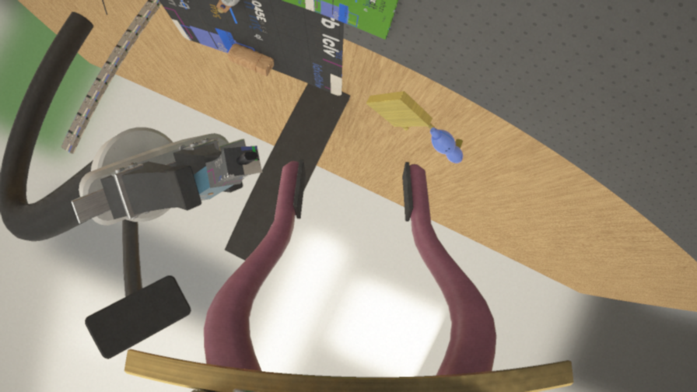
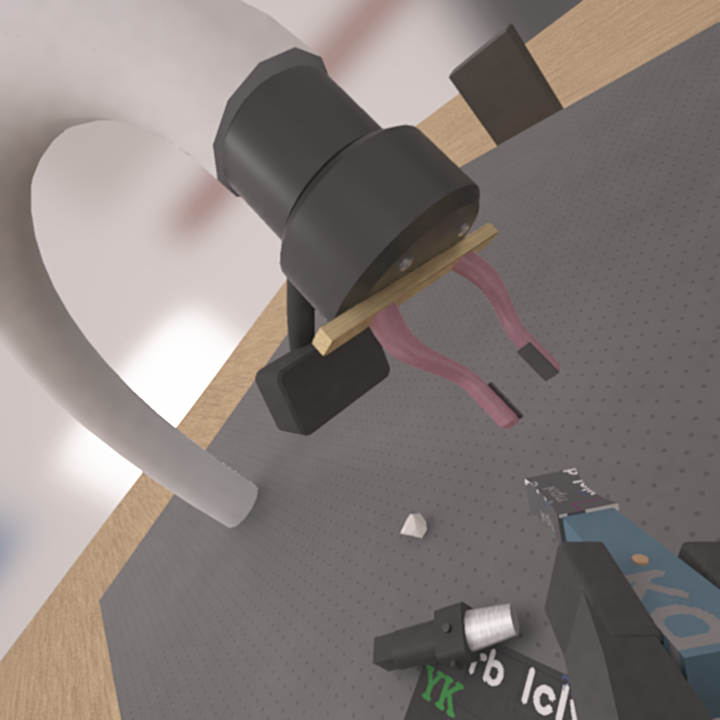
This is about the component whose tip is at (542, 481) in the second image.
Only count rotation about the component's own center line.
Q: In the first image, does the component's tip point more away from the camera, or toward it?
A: toward
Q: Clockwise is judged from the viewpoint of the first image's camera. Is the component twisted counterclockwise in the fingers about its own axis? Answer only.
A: no
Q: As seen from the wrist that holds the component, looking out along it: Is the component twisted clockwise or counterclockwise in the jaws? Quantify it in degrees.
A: counterclockwise, 12 deg
